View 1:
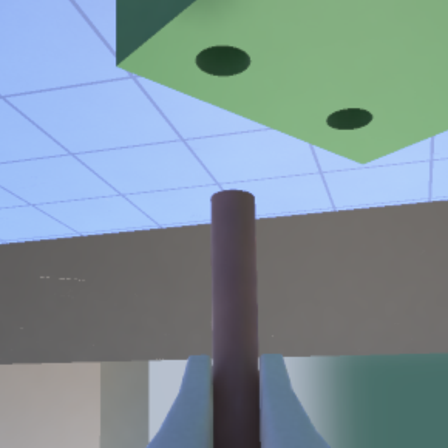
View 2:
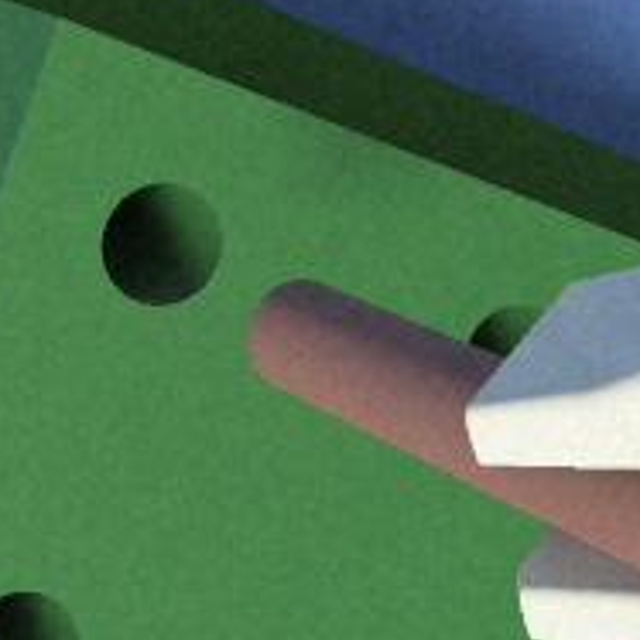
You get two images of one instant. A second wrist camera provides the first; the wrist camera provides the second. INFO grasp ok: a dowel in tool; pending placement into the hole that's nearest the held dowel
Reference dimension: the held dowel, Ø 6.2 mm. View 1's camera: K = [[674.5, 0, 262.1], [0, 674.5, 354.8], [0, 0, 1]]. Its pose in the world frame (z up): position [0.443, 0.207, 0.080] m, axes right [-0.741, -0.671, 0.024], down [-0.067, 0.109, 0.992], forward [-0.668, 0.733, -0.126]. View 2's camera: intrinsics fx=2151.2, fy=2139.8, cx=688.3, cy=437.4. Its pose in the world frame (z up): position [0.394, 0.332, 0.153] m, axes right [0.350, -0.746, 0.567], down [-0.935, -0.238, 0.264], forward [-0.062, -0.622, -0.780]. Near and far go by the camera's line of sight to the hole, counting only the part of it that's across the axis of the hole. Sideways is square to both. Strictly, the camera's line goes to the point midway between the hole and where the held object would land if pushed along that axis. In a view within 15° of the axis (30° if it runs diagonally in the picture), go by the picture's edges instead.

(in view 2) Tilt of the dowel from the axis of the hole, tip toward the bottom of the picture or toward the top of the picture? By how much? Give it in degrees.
Down, 2 degrees
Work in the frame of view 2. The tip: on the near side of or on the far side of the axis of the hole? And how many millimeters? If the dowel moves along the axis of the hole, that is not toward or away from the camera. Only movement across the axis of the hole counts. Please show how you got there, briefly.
View 2: tip at (298, 334), hole at (162, 244)
View 1: tip at (232, 198), hole at (223, 61)
Let g be the gap along the axis, d the offset away from view 2's camera, and s the offset downward in view 2
s ≈ 1.0 mm
In view 2 it looks 8.6 mm out along the axis: 0.41 g + 0.91 d - 0.01 s = 8.6
In view 1 it looks 17.4 mm out along the axis: 0.86 g - 0.34 d + 0.38 s = 17.4
Solving: g = 20.0 mm, d = 0.5 mm
=> Far side, 0.5 mm
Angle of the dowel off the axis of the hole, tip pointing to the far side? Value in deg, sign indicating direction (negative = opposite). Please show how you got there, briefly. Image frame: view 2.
Tip at (298, 334)
30 mm back along its center line: (606, 474)
If it were straight, that would be at (586, 486)
The difference has a component of 12.4 px to the far side
At about 17.98 px/mm, that's 12.4 / 17.98 = 0.7 mm
Its tail end leans asin(0.7 / 30) = 1° that way, so its tip points to the near side
=> -1
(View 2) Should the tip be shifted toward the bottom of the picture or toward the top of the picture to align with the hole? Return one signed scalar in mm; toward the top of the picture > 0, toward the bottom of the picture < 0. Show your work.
Tip at (298, 334), hole at (162, 244)
Gap along the axis ≈ 20.0 mm
Pushed straight in, it lands at (161, 261)
Its miss has a component of 15.7 px toward the bottom of the picture
Scale that way ≈ 15.98 px/mm
Offset = 15.7 / 15.98 = 1.0 mm
=> 1.0
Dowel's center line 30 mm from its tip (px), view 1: (236, 414)
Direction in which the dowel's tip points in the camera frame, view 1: [-0.02, -0.99, 0.16]
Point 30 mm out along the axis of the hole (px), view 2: (382, 356)
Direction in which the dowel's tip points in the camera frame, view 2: [-0.60, -0.25, 0.76]
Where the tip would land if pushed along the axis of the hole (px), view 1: (230, 63)
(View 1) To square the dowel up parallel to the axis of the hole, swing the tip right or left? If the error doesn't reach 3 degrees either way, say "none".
none
